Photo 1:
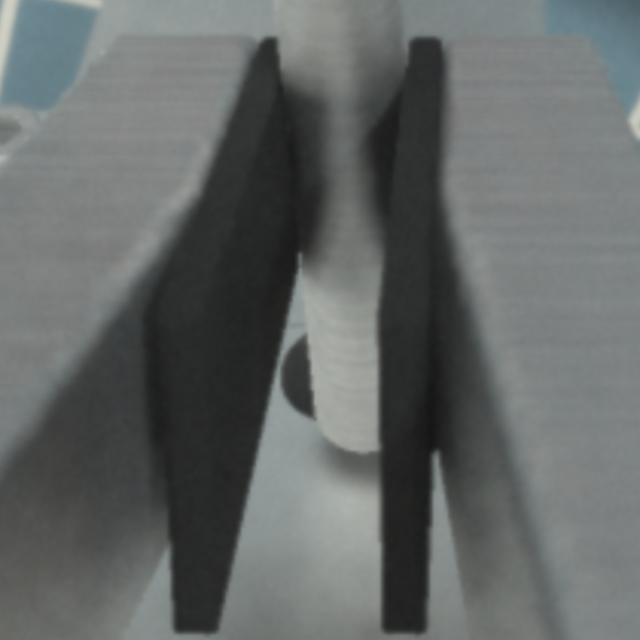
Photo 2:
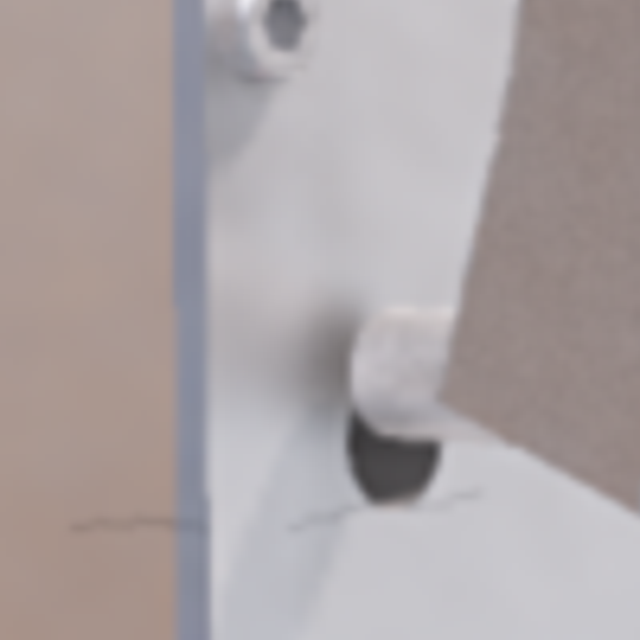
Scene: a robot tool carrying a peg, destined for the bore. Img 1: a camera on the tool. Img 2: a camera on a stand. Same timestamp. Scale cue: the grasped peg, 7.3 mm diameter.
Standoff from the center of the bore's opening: 2.2 mm
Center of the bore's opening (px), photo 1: (335, 371)
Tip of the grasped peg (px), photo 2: (393, 371)
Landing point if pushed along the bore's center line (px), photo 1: (367, 423)
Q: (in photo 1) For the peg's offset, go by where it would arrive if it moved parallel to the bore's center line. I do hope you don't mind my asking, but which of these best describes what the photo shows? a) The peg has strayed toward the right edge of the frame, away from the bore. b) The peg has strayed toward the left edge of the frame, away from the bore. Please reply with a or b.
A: a
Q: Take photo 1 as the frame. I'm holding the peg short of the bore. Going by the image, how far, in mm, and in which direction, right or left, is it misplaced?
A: 2.0 mm, right
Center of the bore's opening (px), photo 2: (395, 439)
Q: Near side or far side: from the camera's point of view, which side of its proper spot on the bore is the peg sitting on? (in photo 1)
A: Near side
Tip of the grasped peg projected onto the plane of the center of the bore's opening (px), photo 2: (363, 369)
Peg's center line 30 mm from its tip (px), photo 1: (345, 100)
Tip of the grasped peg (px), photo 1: (366, 404)
